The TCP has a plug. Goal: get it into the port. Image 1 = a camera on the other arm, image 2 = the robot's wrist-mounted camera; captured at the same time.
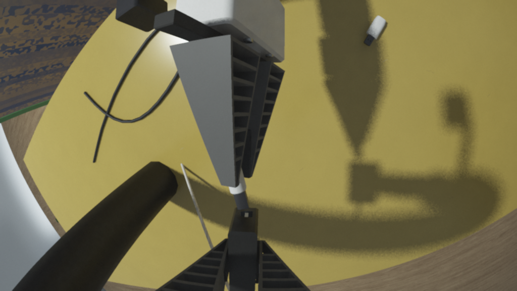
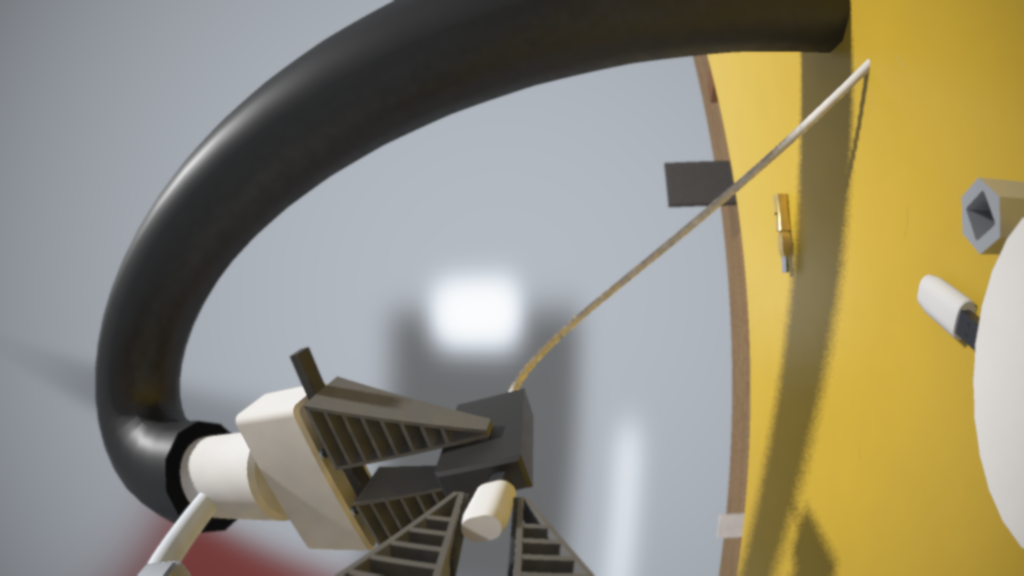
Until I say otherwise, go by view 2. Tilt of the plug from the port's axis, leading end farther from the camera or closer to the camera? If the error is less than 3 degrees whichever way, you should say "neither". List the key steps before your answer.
Leading end at (501, 481)
30 mm back along its center line: (486, 516)
If it were straight, that would be at (495, 536)
The difference has a component of 16.4 px closer to the camera
At about 2.25 px/mm, that's 16.4 / 2.25 = 7.3 mm
Its rear end leans asin(7.3 / 30) = 14° that way, so its leading end points farther from the camera
=> farther

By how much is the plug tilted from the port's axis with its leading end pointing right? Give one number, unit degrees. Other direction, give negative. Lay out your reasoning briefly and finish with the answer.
Leading end at (501, 481)
30 mm back along its center line: (486, 516)
If it were straight, that would be at (495, 536)
The difference has a component of 10.6 px left
At about 3.21 px/mm, that's 10.6 / 3.21 = 3.3 mm
Its rear end leans asin(3.3 / 30) = 6° that way, so its leading end points right
=> +6

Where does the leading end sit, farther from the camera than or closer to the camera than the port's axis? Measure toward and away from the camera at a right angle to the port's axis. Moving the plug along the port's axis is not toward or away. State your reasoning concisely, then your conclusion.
View 2: leading end at (501, 481), port at (499, 480)
View 1: leading end at (243, 206), port at (246, 213)
Let g be the gap along the axis, d the offset away from view 2's camera, and s the offset to the right in view 2
s ≈ 0.9 mm
In view 2 it looks 0.3 mm out along the axis: 0.6 g + 0.8 d = 0.3
In view 1 it looks 4.4 mm out along the axis: 0.9 g - 0.2 d + 0.4 s = 4.4
Solving: g = 3.9 mm, d = -2.6 mm
=> closer
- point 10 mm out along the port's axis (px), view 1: (246, 199)
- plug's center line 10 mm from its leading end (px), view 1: (239, 192)
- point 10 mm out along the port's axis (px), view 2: (497, 496)
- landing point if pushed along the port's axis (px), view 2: (502, 475)
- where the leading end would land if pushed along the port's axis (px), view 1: (243, 212)

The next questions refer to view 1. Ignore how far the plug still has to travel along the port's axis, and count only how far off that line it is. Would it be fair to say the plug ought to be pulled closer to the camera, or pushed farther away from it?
pulled

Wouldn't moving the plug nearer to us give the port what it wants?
Yes
